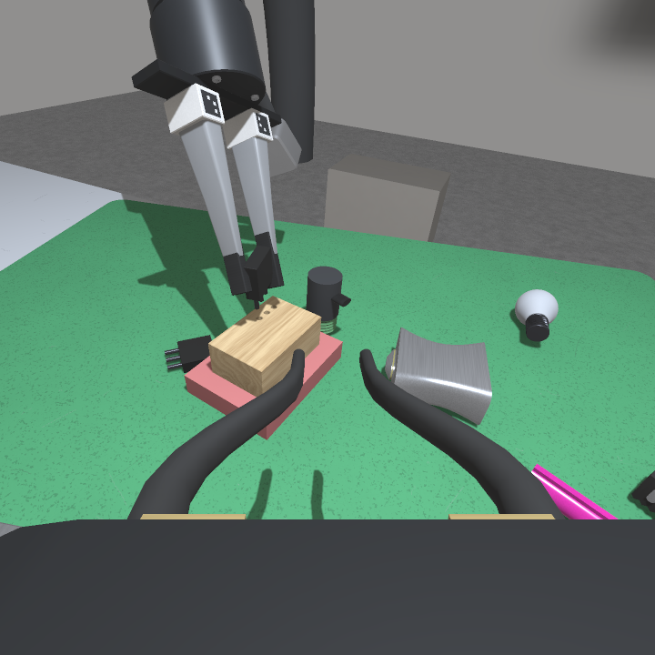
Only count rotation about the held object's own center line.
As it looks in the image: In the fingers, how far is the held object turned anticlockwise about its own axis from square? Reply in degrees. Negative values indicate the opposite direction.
19
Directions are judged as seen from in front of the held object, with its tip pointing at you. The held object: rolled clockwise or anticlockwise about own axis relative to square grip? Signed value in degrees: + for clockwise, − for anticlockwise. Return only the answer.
19
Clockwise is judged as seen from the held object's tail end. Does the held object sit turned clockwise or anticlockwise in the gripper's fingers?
anticlockwise
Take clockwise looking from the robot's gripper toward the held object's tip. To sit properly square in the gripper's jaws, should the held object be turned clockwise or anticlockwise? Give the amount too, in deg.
clockwise, 19°
